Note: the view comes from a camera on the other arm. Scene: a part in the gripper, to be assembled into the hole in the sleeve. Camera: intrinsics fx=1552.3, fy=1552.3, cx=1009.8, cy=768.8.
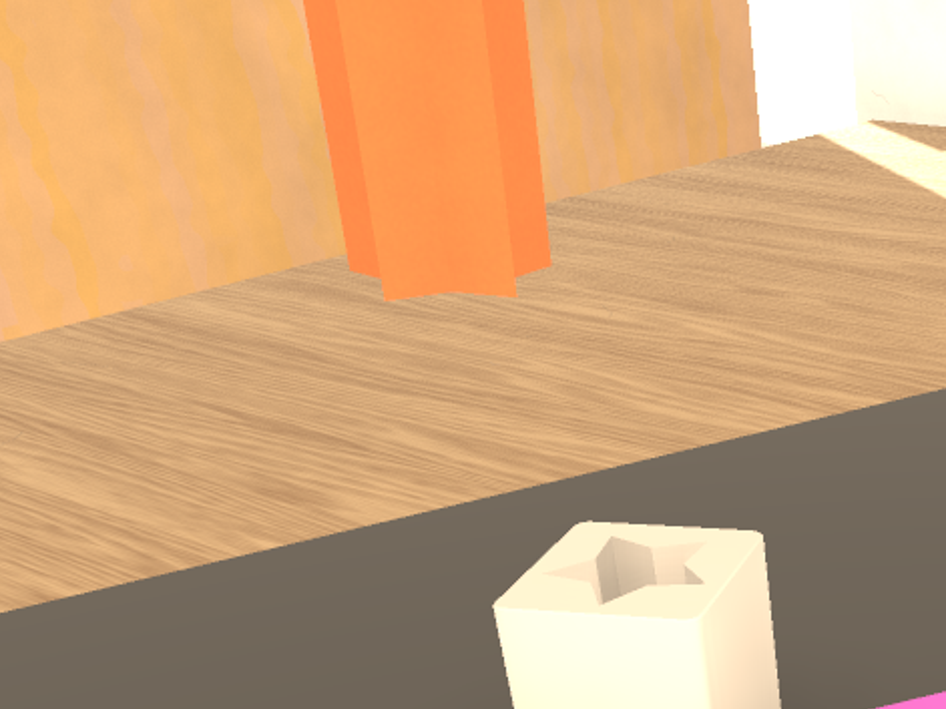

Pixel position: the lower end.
(452, 276)

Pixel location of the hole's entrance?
(633, 567)

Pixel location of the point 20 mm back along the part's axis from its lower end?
(432, 136)

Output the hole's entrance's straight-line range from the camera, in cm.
28.5 cm

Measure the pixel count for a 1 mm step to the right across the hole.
5.8

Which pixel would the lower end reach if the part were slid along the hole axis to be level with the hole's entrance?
(516, 600)

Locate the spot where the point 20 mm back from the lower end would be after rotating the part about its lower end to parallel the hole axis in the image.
(424, 136)

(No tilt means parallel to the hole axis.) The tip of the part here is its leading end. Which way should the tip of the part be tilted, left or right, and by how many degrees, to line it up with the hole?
Right, 3 degrees

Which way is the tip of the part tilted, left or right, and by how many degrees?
Left, 3 degrees

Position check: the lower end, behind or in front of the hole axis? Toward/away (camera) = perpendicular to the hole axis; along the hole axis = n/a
In front

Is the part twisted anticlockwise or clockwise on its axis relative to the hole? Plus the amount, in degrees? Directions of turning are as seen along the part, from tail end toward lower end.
Clockwise, 10°

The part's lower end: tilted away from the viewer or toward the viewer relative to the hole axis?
Away

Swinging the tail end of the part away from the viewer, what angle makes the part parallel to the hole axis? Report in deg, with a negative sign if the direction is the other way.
2
